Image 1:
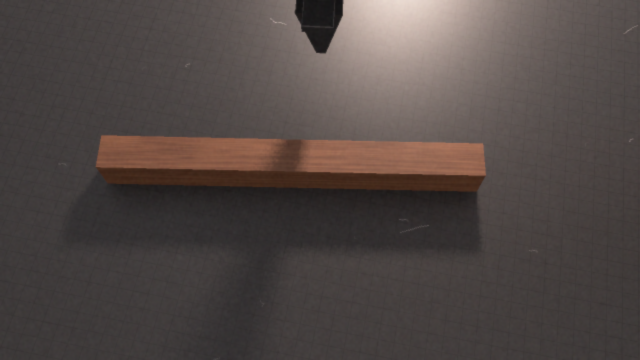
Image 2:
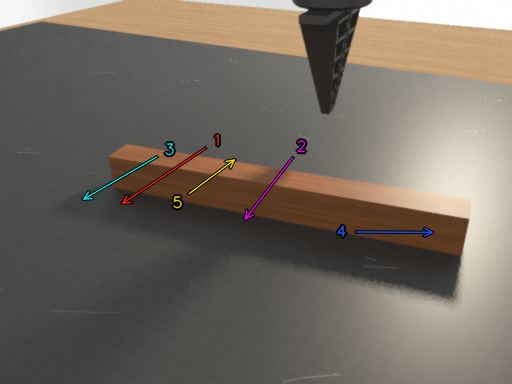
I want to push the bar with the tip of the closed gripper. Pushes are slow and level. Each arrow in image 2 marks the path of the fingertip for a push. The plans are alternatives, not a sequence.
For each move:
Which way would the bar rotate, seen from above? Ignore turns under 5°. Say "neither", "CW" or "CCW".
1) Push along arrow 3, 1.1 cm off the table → CCW
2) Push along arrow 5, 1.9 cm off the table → CW
